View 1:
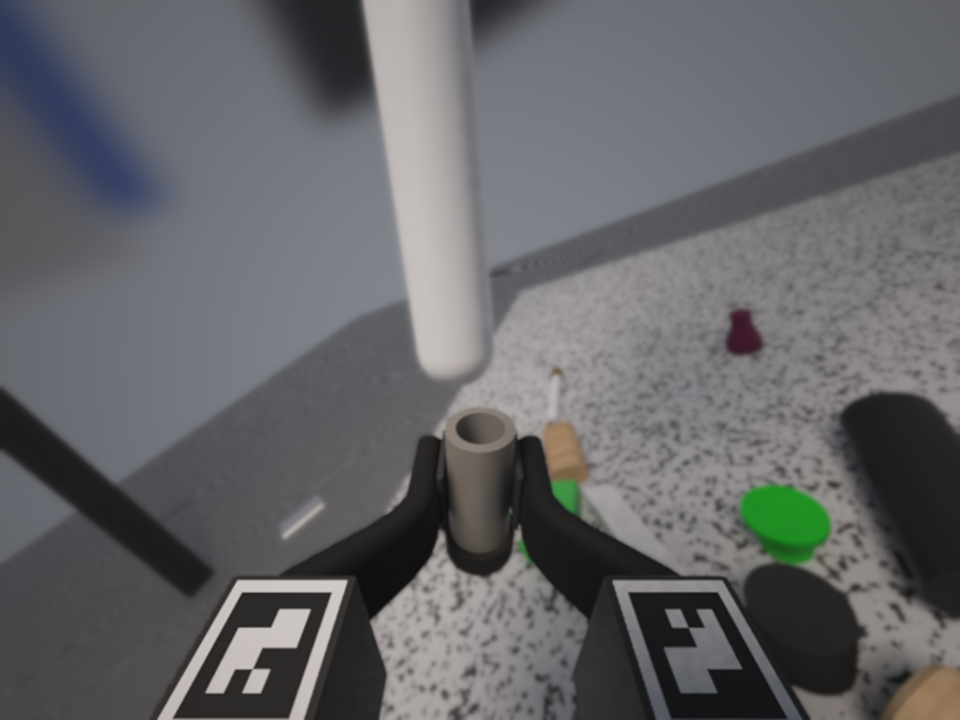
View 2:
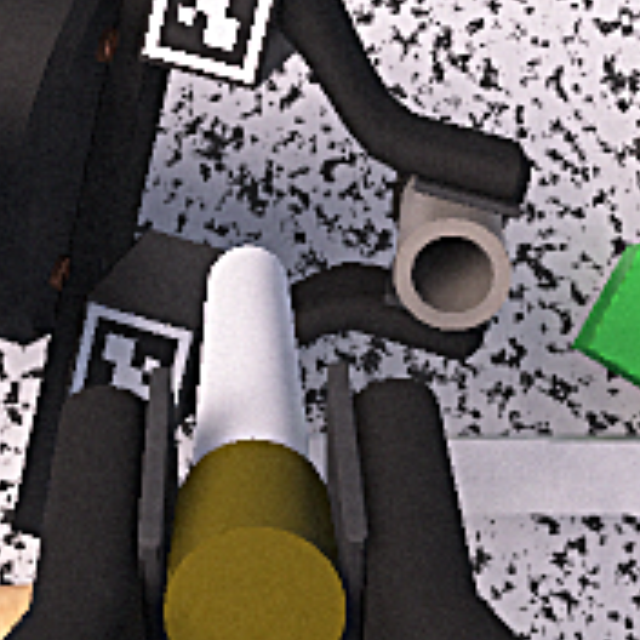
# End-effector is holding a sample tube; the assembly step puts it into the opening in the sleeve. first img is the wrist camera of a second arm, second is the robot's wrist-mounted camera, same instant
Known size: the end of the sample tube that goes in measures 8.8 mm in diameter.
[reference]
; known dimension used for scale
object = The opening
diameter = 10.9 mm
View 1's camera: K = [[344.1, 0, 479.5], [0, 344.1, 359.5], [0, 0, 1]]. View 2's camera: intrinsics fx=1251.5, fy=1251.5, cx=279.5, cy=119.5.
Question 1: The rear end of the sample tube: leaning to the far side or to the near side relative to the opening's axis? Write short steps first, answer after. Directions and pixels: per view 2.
If it were straight, the sample tube would be seen about 21° from end-on
It's seen about 16° from end-on
Its rear end leans 21 - 16 = 5° to the near side, so its leading end points to the far side
=> near side
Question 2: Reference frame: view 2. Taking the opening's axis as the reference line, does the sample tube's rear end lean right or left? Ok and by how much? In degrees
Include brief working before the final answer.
Leading end at (247, 275)
50 mm back along its center line: (251, 466)
If it were straight, that would be at (149, 499)
The difference has a component of 95.5 px right
At about 13.46 px/mm, that's 95.5 / 13.46 = 7.1 mm
Its rear end leans asin(7.1 / 50) = 8° that way, so its leading end points left
=> 8 deg right
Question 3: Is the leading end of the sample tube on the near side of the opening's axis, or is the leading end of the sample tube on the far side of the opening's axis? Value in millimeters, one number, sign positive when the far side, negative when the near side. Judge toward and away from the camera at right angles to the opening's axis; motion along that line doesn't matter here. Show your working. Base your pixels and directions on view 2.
View 2: leading end at (247, 275), opening at (452, 274)
View 1: leading end at (460, 383), opening at (480, 427)
Let g be the gap along the axis, d the offset away from view 2's camera, and s the offset to the right in view 2
s ≈ -24.5 mm
In view 2 it looks -0.4 mm out along the axis: 0.33 g + 0.92 d + 0.21 s = -0.4
In view 1 it looks 5.2 mm out along the axis: 0.78 g + 0.05 d + 0.62 s = 5.2
Solving: g = 26.4 mm, d = -4.3 mm
=> -4.3
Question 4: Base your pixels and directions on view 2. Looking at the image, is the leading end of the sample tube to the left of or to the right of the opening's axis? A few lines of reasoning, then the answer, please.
Leading end at (247, 275), opening at (452, 274)
Gap along the axis ≈ 26.5 mm
Pushed straight in, it lands at (276, 209)
Its miss has a component of 184.3 px left
Scale that way ≈ 7.54 px/mm
Offset = 184.3 / 7.54 = 24.4 mm
=> left
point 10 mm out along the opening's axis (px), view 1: (480, 388)
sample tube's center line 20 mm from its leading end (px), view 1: (439, 199)
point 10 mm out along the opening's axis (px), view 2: (453, 301)
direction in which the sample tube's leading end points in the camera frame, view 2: [-0.03, -0.16, 0.99]
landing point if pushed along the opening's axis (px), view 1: (464, 529)
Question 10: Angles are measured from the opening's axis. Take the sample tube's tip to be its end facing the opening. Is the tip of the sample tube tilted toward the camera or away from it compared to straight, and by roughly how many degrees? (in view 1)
Toward the camera, 8°
